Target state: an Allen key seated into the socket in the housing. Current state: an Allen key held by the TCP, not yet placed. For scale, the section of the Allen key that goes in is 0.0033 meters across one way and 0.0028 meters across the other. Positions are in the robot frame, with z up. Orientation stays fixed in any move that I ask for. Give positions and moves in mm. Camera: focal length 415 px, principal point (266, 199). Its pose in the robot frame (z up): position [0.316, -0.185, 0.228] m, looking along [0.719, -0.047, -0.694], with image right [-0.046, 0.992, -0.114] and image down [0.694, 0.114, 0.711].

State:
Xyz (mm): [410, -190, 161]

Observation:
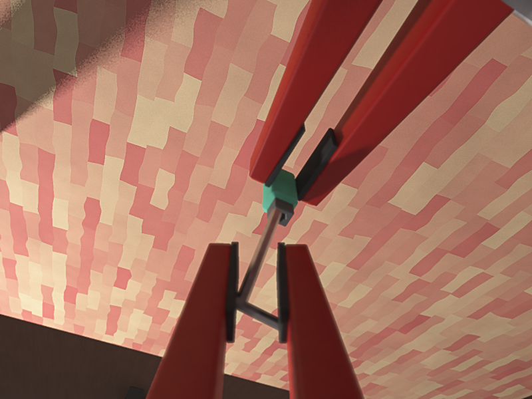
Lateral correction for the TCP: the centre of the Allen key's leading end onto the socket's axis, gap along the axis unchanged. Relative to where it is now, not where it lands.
[3, 1, 1]
